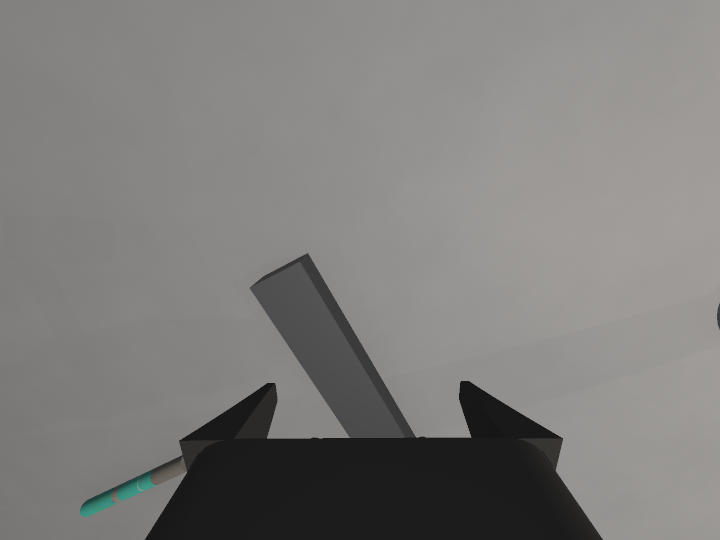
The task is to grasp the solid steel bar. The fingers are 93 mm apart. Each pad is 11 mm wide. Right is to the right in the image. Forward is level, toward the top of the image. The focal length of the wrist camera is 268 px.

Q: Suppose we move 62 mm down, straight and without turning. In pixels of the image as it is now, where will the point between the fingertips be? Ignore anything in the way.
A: (366, 330)

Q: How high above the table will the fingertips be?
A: 39 mm

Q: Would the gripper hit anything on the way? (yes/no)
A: no

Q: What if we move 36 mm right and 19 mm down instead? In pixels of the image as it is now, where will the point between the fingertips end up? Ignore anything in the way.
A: (430, 367)

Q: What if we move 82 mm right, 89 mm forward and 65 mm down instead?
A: (494, 205)

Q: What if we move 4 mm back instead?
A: (367, 397)

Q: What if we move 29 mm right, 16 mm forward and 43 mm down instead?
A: (412, 322)

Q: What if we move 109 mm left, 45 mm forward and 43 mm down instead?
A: (191, 278)

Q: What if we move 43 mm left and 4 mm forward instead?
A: (282, 382)

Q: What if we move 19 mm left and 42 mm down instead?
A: (337, 345)
